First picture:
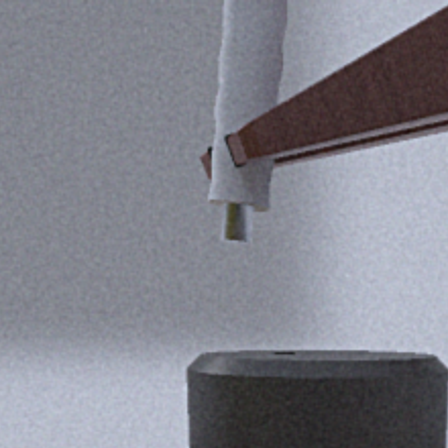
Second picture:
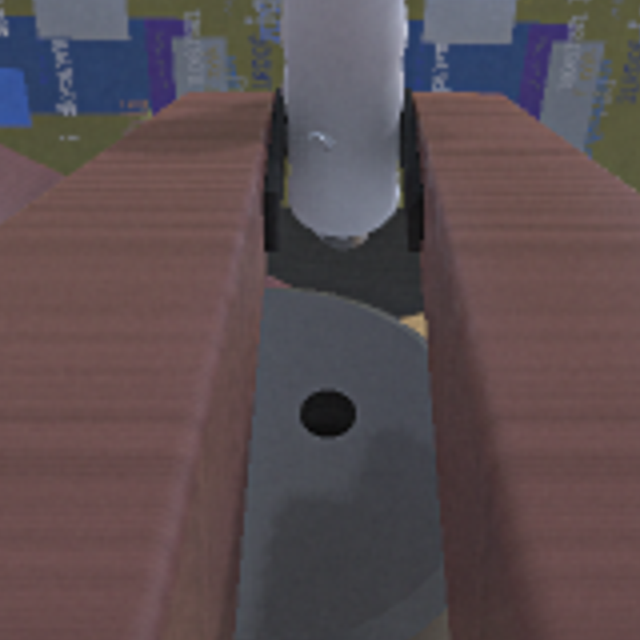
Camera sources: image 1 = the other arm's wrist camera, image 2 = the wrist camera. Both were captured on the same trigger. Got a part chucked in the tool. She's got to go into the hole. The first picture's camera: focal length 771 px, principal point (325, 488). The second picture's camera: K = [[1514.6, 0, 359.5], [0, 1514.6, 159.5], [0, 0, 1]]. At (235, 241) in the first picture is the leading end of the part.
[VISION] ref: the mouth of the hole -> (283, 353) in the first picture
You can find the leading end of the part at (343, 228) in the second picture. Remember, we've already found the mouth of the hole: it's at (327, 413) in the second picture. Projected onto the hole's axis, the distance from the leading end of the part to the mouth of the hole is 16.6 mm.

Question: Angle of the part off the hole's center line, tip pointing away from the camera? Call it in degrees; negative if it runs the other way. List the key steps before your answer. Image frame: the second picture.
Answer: Tip at (343, 228)
20 mm back along its center line: (343, 70)
If it were straight, that would be at (351, 51)
The difference has a component of 18.3 px nearer to the camera
At about 8.95 px/mm, that's 18.3 / 8.95 = 2.0 mm
Its back end leans asin(2.0 / 20) = 6° that way, so its tip points further from the camera
Answer: 6

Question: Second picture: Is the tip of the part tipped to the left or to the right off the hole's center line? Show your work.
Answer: Tip at (343, 228)
20 mm back along its center line: (343, 70)
If it were straight, that would be at (351, 51)
The difference has a component of 7.2 px to the left
At about 13.38 px/mm, that's 7.2 / 13.38 = 0.5 mm
Its back end leans asin(0.5 / 20) = 1° that way, so its tip points to the right
Answer: Right

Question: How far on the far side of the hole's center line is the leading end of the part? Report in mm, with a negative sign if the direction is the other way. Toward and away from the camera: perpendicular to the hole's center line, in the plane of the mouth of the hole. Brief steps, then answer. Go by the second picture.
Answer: The second picture: tip at (343, 228), hole at (327, 413)
The first picture: tip at (235, 241), hole at (283, 353)
Let g be the gap along the axis, d the offset away from the second picture's camera, and s the offset to the right in the second picture
s ≈ 0.6 mm
In the second picture it looks 15.5 mm out along the axis: 0.57 g + 0.82 d = 15.5
In the first picture it looks 16.5 mm out along the axis: 1.0 g - 0.01 d + 0.04 s = 16.5
Solving: g = 16.5 mm, d = 7.4 mm
Answer: 7.4
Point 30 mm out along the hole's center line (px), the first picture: (283, 149)
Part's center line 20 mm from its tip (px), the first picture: (248, 99)
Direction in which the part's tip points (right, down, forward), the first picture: [-0.11, 0.97, 0.20]
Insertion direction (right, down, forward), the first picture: [-0.01, 0.98, 0.21]
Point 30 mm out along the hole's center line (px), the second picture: (337, 181)
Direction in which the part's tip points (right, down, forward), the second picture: [-0.01, 0.62, 0.78]
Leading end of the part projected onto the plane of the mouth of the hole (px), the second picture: (337, 348)
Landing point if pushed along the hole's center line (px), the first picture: (237, 353)

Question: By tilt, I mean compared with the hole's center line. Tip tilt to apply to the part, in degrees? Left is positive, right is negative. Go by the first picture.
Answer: -6°
